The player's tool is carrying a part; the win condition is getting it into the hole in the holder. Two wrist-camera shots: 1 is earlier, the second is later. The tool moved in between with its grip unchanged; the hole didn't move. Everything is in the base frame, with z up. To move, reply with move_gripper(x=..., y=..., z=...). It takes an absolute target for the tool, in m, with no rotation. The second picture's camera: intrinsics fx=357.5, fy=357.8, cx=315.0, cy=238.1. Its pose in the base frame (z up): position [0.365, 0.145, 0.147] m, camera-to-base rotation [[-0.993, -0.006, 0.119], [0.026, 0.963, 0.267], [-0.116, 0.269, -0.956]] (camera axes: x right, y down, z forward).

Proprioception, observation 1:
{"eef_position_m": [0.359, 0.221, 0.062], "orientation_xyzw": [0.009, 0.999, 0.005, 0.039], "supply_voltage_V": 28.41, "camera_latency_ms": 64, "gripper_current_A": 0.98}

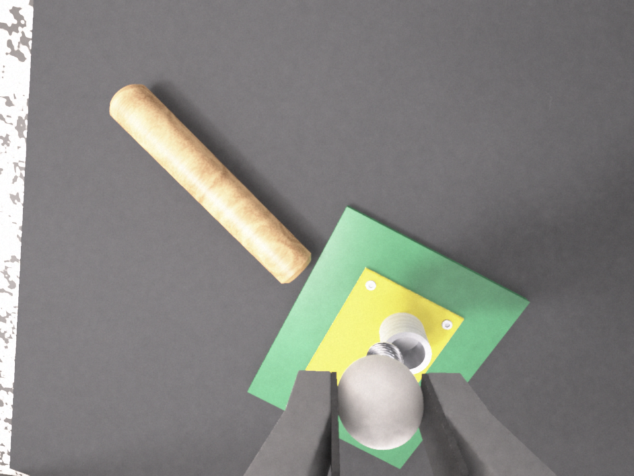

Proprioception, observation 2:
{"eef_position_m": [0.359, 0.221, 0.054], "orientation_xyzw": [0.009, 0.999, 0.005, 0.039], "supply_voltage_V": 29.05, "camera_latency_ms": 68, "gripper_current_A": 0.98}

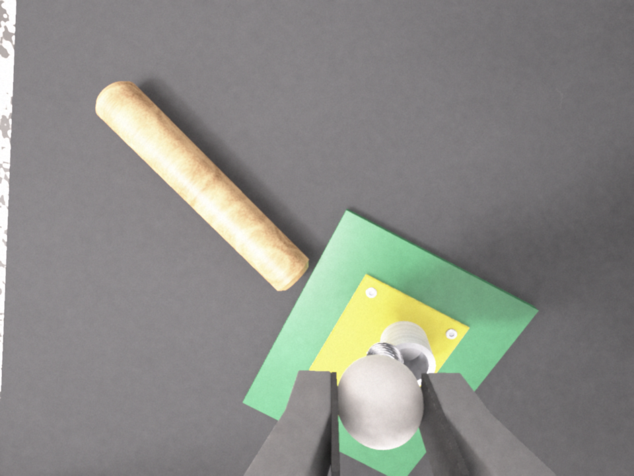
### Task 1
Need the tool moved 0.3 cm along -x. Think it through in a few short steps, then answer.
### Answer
Now at [0.359, 0.221, 0.054]
Move by [-0.003, 0.000, 0.000]
x: 0.359 - 0.003 = 0.356
y: 0.221 + 0.000 = 0.221
z: 0.054 + 0.000 = 0.054
Final answer: move_gripper(x=0.356, y=0.221, z=0.054)
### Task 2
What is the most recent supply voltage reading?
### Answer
29.05 V
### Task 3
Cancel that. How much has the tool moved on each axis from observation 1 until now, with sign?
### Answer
[0.000, 0.000, -0.008]
